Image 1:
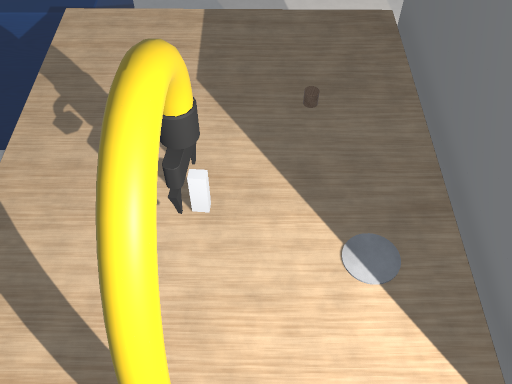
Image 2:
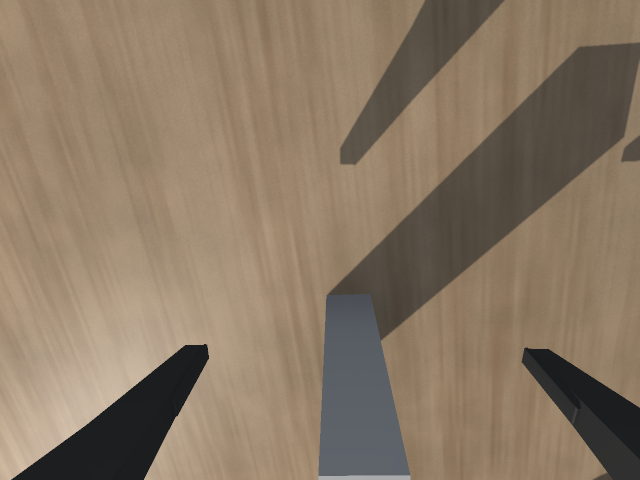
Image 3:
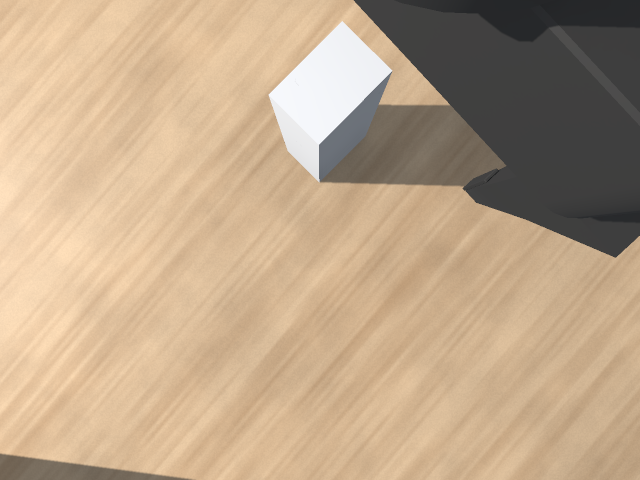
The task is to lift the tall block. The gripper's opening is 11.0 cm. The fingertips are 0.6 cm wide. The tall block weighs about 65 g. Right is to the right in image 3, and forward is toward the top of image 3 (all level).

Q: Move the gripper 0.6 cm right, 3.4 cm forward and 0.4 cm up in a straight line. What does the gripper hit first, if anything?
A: Nothing
